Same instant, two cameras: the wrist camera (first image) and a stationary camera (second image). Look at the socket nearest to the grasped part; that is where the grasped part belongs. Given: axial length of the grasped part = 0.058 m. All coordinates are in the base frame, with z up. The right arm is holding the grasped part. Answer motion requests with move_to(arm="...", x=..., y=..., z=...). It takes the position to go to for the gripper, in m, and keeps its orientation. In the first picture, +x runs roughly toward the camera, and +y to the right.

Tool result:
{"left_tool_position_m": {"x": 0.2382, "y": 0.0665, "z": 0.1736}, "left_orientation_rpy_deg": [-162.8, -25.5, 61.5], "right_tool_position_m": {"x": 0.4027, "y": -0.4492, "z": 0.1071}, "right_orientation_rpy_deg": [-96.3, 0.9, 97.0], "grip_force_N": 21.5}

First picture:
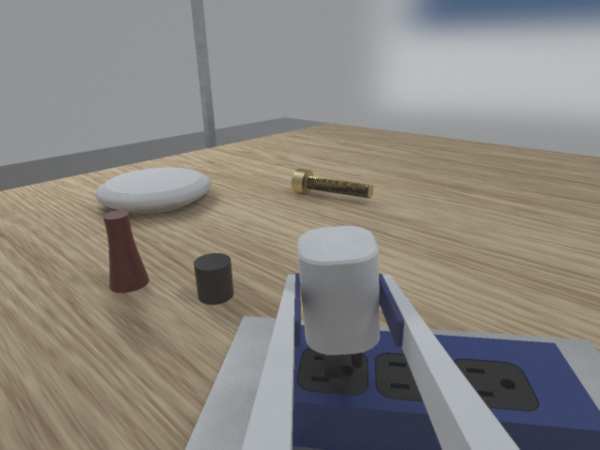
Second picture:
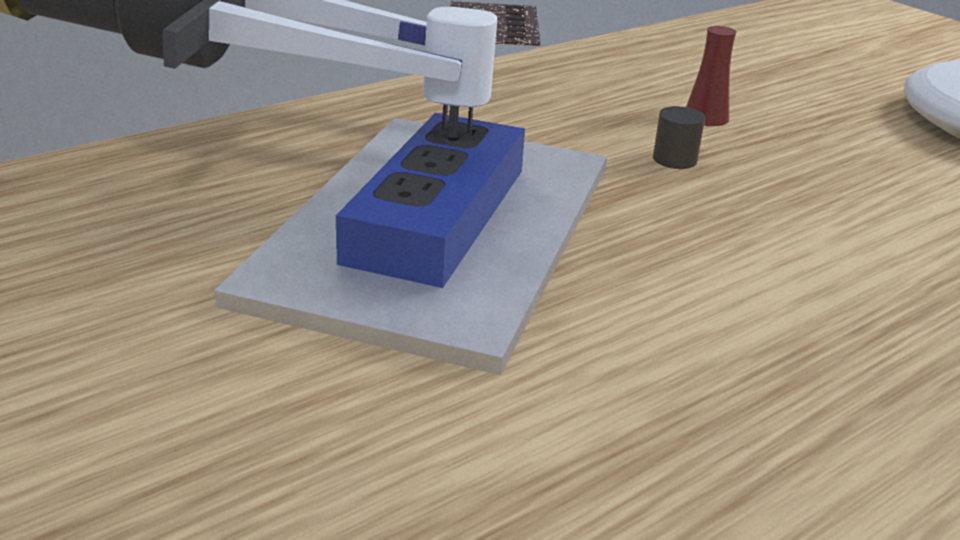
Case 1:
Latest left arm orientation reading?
[-162.8, -25.5, 61.5]
